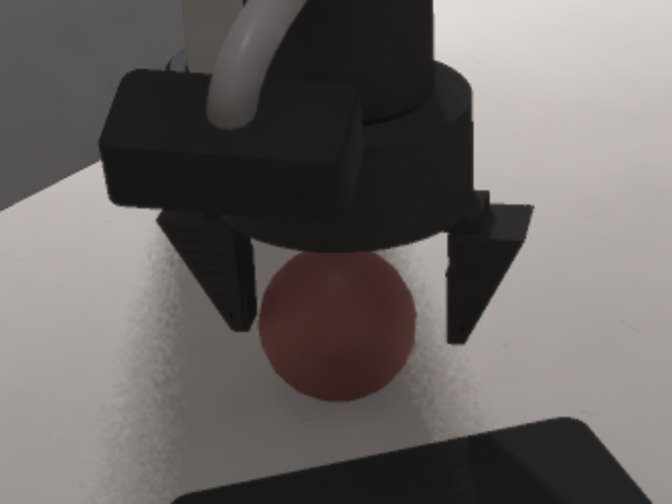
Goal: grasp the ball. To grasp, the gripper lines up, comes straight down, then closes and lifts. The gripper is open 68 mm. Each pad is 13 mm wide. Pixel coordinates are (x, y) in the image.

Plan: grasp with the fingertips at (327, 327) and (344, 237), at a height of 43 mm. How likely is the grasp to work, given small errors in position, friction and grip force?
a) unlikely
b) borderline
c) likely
b
